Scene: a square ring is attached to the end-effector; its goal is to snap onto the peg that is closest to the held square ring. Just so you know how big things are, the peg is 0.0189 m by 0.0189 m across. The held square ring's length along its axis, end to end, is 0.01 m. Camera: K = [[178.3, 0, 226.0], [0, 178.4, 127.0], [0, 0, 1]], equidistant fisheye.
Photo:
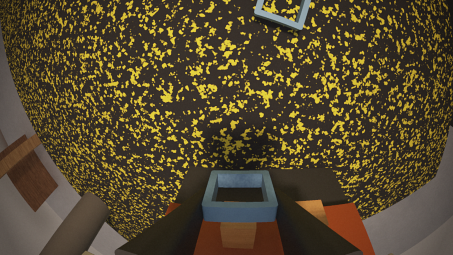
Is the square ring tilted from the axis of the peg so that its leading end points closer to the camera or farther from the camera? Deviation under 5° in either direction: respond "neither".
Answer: Closer

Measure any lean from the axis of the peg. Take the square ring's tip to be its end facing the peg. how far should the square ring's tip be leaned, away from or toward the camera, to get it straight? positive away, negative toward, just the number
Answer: +12°

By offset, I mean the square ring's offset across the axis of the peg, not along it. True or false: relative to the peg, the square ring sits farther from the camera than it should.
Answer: True

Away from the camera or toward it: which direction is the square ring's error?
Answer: Away from the camera.
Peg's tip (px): [239, 214]
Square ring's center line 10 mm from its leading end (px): [240, 186]
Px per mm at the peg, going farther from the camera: 1.4
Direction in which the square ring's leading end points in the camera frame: [0.02, 0.97, 0.26]
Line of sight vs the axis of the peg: 35°
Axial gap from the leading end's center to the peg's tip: 3.9 mm
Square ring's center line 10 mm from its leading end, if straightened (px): [239, 189]
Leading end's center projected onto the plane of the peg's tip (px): [239, 204]
